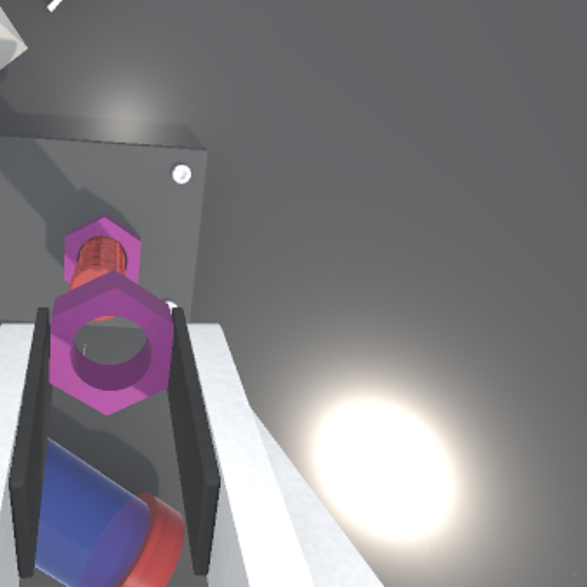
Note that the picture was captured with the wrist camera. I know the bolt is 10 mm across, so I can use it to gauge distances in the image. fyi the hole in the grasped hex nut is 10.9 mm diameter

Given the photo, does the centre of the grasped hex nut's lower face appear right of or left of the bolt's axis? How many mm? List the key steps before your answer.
Leading end at (110, 330), bolt at (97, 294)
Gap along the axis ≈ 17.7 mm
Pushed straight on, it lands at (111, 300)
Its miss has a component of 14.5 px right
Scale that way ≈ 5.88 px/mm
Offset = 14.5 / 5.88 = 2.5 mm
Answer: right, 2.5 mm

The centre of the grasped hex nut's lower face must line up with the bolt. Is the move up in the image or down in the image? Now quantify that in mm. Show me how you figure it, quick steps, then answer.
Leading end at (110, 330), bolt at (97, 294)
Gap along the axis ≈ 17.7 mm
Pushed straight on, it lands at (111, 300)
Its miss has a component of 5.9 px down in the image
Scale that way ≈ 5.73 px/mm
Offset = 5.9 / 5.73 = 1.0 mm
Answer: up, 1.0 mm

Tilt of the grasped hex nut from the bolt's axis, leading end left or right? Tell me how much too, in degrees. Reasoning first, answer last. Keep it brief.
Leading end at (110, 330)
10 mm back along its center line: (111, 358)
If it were straight, that would be at (108, 353)
The difference has a component of 2.2 px right
At about 7.7 px/mm, that's 2.2 / 7.7 = 0.3 mm
Its rear end leans asin(0.3 / 10) = 2° that way, so its leading end points left
Answer: left, 2°
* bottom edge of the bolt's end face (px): (97, 321)
